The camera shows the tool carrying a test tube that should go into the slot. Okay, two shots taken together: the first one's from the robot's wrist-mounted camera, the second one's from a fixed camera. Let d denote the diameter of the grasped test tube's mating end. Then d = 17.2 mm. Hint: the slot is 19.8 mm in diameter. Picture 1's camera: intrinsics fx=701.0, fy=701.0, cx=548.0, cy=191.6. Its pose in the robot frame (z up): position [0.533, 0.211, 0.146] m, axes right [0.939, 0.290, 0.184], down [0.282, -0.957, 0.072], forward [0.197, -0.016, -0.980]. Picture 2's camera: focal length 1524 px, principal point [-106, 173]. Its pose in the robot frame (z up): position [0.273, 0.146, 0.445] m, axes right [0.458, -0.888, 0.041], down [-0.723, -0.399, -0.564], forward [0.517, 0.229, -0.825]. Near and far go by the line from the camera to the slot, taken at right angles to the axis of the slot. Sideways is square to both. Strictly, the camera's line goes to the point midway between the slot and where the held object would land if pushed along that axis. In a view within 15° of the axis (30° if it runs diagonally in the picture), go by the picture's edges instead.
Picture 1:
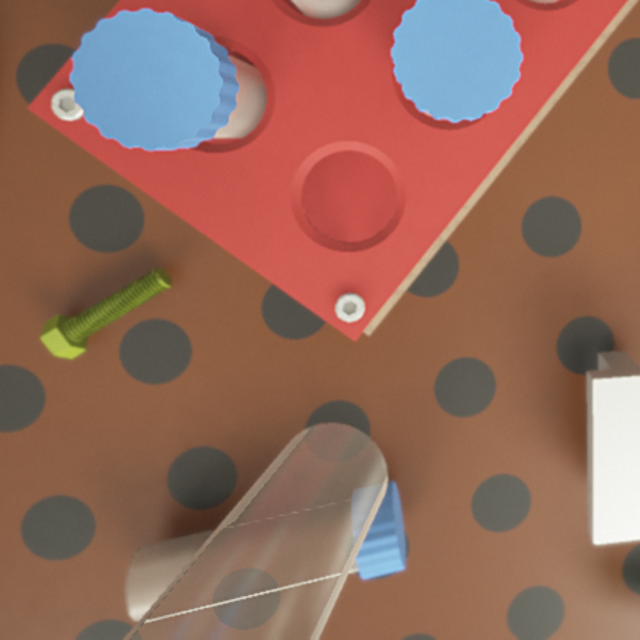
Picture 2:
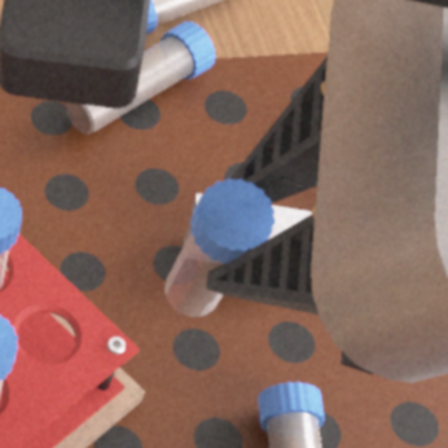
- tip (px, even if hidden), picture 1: [334, 472]
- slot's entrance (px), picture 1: [348, 197]
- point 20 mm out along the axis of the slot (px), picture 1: [338, 205]
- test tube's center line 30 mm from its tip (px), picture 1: [255, 597]
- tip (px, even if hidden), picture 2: [191, 291]
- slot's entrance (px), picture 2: [47, 334]
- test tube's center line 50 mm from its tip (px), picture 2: [225, 232]
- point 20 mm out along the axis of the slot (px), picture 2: [54, 304]
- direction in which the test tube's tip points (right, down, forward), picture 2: [-0.01, 0.40, 0.91]
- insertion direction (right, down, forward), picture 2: [-0.04, 0.56, 0.83]
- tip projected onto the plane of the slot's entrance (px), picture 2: [166, 353]
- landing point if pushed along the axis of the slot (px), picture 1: [356, 383]
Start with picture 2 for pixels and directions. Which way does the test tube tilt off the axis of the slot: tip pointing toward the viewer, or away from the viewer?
away
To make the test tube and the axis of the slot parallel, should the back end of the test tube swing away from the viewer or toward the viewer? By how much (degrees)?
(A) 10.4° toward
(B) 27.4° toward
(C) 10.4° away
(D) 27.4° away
C
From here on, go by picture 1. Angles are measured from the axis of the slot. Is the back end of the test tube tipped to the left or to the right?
left
